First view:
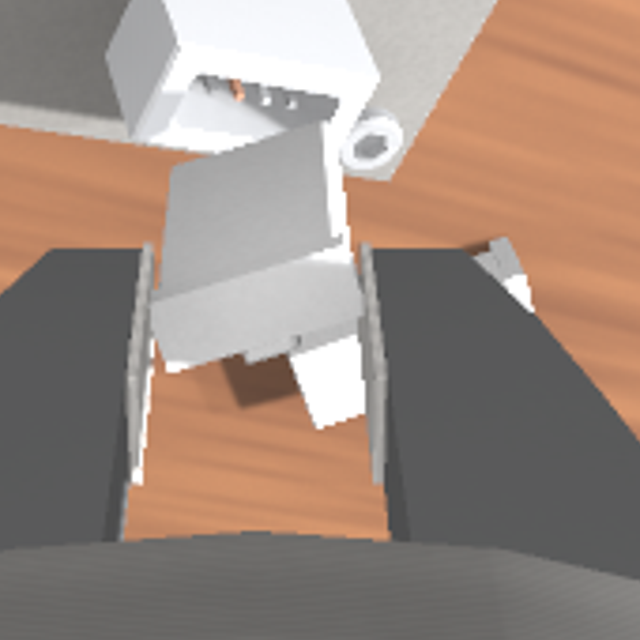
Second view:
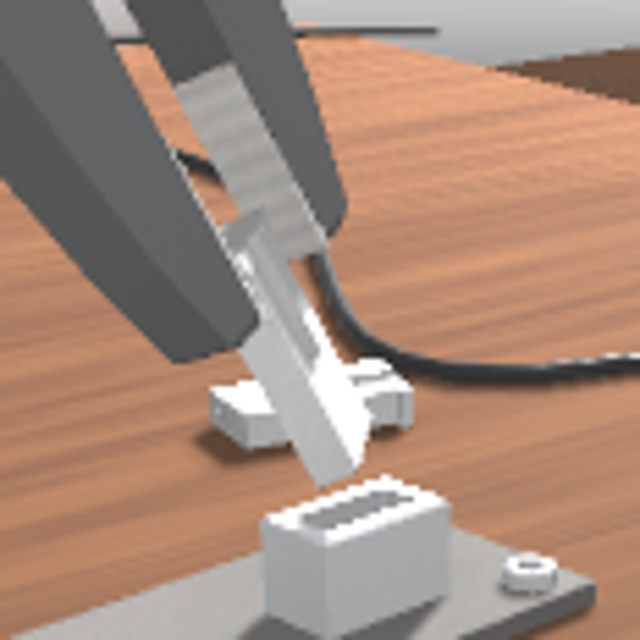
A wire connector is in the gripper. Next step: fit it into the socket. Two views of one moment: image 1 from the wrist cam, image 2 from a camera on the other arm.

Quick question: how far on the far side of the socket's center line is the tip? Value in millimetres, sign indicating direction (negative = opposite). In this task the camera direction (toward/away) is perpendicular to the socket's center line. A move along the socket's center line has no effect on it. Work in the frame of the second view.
-1.6
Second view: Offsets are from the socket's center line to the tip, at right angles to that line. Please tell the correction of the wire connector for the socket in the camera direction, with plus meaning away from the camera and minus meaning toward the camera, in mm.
+1.6 mm
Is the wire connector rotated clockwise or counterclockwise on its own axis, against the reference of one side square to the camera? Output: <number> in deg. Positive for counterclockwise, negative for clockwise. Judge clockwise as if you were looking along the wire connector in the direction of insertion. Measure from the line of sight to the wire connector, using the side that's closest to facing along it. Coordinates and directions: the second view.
-19.3
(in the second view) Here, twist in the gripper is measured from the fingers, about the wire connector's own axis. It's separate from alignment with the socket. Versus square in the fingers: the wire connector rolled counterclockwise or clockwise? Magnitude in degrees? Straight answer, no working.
18.3° counterclockwise
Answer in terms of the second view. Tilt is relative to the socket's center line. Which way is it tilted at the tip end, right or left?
right
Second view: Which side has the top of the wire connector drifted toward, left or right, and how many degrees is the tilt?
Left, 26.3°
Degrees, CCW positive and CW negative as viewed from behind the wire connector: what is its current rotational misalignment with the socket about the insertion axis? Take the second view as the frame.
39.3°
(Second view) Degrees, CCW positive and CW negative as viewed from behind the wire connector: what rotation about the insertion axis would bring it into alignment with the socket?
-39.3°
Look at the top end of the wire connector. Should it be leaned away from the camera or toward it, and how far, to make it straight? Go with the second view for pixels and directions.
Away from the camera, 2.8 degrees
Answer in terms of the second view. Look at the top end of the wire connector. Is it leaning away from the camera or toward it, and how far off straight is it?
Toward the camera, 2.8 degrees
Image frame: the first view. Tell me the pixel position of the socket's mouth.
(257, 111)
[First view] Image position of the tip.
(256, 169)
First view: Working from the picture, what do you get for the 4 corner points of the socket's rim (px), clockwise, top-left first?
(195, 72), (344, 97), (316, 148), (168, 125)
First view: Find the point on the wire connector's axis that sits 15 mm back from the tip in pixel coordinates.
(256, 247)
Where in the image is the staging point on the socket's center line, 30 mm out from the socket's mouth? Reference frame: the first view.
(358, 385)
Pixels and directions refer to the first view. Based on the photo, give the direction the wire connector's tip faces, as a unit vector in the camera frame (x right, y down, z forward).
[0.00, -0.39, 0.92]
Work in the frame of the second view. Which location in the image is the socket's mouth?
(355, 508)
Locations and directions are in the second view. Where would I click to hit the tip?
(345, 454)
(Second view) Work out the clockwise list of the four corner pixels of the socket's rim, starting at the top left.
(291, 517), (384, 486), (419, 499), (326, 532)
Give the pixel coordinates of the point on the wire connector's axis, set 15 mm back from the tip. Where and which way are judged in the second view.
(277, 333)
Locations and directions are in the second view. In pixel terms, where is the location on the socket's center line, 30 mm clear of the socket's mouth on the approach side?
(346, 230)
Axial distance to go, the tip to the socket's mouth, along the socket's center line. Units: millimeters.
6.8 mm
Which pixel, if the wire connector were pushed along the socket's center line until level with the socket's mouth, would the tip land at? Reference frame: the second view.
(347, 514)
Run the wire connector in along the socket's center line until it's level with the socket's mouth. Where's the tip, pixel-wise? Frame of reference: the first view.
(235, 113)
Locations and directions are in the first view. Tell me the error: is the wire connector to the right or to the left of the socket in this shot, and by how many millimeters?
To the left, 1.7 millimeters
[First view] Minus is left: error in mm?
-1.7 mm
